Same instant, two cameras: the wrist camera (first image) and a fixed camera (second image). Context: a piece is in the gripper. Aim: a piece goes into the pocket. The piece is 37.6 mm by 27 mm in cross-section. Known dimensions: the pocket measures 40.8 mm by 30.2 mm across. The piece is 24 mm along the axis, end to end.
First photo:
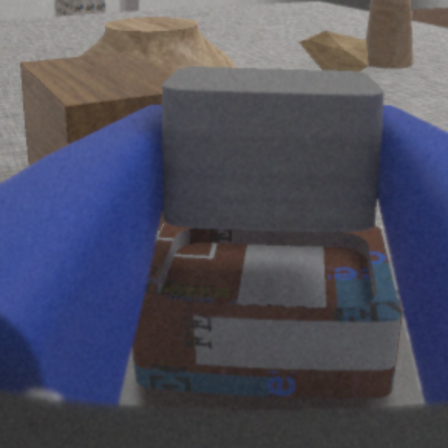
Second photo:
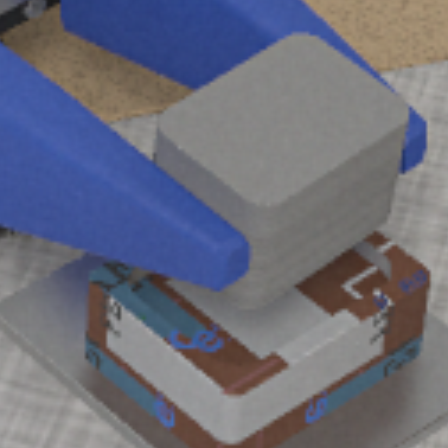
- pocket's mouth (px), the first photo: (268, 264)
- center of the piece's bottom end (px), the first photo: (269, 204)
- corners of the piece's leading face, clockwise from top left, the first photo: (179, 178), (358, 183), (379, 232), (159, 226)
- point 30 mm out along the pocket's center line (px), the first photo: (270, 118)
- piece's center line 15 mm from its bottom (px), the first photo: (271, 127)
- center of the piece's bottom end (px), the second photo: (267, 219)
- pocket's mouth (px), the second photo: (260, 274)
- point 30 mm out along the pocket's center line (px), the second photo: (273, 140)
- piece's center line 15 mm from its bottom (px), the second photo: (278, 155)
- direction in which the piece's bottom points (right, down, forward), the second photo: [-0.08, 0.79, 0.61]
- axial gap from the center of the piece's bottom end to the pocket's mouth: 12.9 mm
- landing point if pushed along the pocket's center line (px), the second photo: (262, 276)
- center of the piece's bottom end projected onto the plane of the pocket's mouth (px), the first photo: (268, 262)
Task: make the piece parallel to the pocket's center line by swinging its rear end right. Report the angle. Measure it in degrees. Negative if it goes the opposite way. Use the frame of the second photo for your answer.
-3
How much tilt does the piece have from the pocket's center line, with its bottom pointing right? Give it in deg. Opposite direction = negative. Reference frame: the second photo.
-3
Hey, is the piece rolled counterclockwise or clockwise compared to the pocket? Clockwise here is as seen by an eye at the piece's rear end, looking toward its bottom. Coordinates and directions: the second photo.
counterclockwise
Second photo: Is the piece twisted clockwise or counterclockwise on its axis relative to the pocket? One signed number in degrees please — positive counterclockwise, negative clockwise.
3
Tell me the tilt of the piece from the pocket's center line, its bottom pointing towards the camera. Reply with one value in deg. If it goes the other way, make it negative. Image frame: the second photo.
-4
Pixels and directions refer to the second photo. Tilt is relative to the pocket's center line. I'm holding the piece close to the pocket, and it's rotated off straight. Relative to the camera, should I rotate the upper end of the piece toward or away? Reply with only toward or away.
away
